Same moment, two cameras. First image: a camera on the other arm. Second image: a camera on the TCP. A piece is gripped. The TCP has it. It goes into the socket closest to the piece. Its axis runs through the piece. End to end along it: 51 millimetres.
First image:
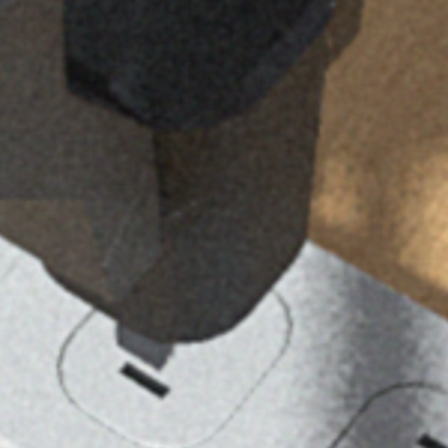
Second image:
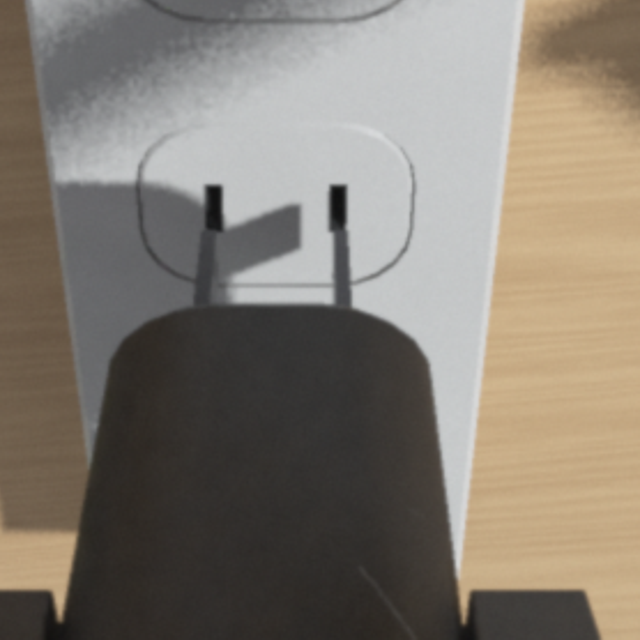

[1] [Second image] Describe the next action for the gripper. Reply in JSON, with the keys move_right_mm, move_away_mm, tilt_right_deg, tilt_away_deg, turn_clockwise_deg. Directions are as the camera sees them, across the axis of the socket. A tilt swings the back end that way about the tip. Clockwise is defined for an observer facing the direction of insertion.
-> {"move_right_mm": 0.0, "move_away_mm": -0.2, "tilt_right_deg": 0, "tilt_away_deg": 0, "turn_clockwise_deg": 0}
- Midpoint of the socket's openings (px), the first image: [175, 344]
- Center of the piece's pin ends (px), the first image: [173, 319]
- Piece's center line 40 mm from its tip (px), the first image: [169, 78]
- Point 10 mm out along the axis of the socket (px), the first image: [174, 296]
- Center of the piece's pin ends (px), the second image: [275, 250]
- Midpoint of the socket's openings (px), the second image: [275, 208]
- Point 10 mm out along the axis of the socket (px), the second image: [273, 291]
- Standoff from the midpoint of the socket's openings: 5.1 mm
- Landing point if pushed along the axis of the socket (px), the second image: [276, 210]
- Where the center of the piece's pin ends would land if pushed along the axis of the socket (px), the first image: [174, 343]
